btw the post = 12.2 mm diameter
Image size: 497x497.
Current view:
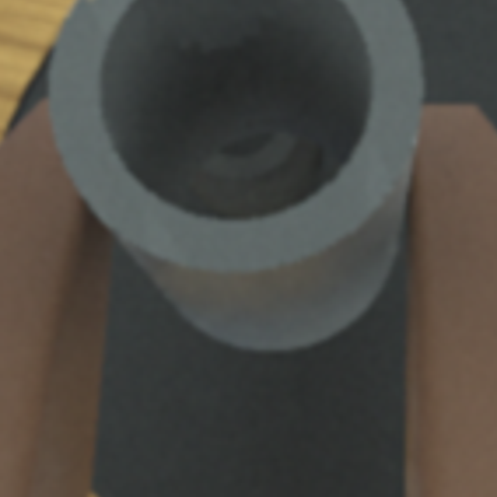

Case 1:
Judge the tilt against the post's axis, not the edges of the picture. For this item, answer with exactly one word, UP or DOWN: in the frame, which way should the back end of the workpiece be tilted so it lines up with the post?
DOWN

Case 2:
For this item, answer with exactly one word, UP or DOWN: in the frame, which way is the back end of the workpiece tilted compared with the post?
UP

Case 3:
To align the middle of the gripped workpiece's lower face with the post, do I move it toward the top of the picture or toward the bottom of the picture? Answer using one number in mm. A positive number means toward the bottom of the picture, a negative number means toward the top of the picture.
-9.9

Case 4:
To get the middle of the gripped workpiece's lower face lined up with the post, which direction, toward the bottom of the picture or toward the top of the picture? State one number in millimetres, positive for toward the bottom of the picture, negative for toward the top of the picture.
-9.9
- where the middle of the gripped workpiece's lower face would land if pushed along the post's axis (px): [283, 246]
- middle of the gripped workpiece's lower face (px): [272, 223]

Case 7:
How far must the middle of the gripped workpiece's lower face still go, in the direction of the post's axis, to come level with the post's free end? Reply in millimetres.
Hard to tell from nearly end-on: about 4 to 19 mm. A look from the side would help.
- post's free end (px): [238, 117]
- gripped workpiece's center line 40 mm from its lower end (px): [239, 96]
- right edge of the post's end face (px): [300, 117]
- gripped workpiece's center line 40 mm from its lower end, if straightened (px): [226, 123]

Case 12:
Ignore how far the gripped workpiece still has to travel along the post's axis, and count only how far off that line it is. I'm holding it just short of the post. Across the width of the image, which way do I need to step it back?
To the left.

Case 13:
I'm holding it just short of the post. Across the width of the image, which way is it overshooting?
To the right.
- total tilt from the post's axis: 2 degrees
